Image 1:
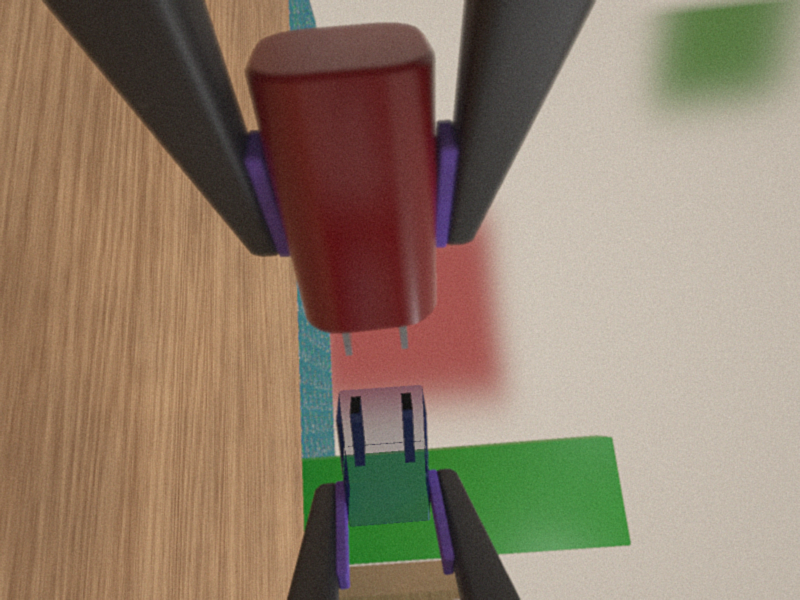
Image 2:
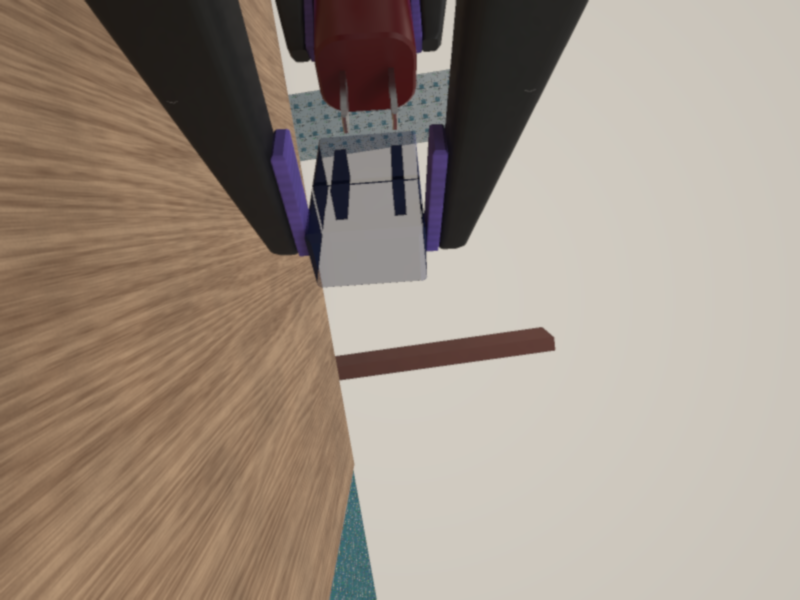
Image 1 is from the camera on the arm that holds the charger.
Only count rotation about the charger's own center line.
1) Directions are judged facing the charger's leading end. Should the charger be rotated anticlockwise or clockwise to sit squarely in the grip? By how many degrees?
anticlockwise, 3°
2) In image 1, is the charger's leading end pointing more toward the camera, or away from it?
away
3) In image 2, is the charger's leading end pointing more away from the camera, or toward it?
toward
